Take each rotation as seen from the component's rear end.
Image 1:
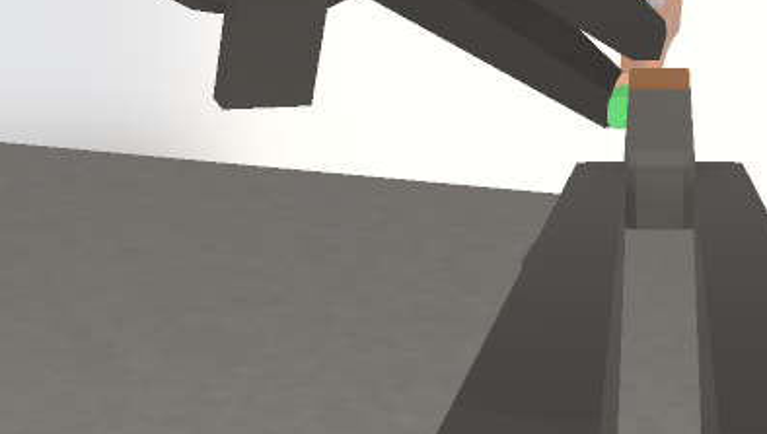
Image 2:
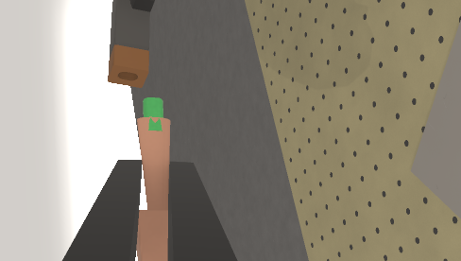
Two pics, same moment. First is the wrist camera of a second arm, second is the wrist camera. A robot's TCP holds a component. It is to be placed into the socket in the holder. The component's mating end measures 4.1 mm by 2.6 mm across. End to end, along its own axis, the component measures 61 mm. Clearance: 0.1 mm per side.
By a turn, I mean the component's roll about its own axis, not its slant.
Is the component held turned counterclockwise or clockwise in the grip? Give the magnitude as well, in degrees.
Clockwise, 10°
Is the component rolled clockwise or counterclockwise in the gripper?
Clockwise
